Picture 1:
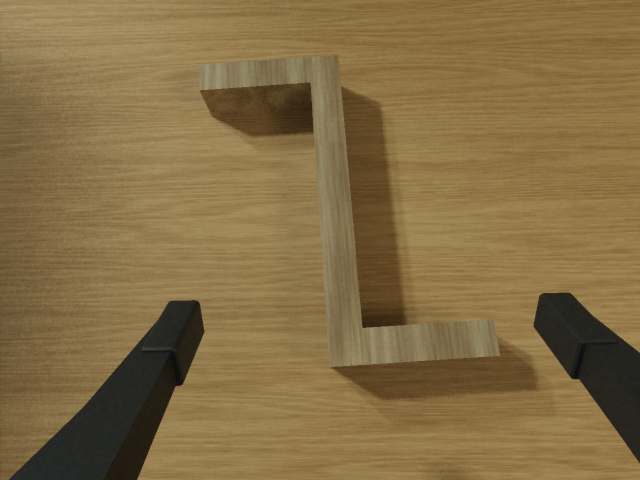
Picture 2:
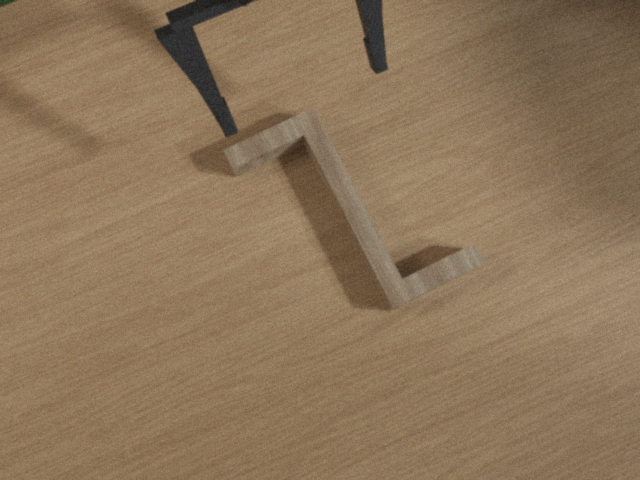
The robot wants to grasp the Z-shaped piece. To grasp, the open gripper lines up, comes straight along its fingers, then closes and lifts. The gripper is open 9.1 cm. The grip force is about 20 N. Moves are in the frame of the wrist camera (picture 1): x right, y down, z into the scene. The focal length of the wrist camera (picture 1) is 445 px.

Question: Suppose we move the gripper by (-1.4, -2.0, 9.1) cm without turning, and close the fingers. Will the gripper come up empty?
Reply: No

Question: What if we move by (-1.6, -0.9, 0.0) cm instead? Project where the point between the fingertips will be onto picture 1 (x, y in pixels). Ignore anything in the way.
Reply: (310, 281)

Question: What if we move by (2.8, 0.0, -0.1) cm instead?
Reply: (472, 314)
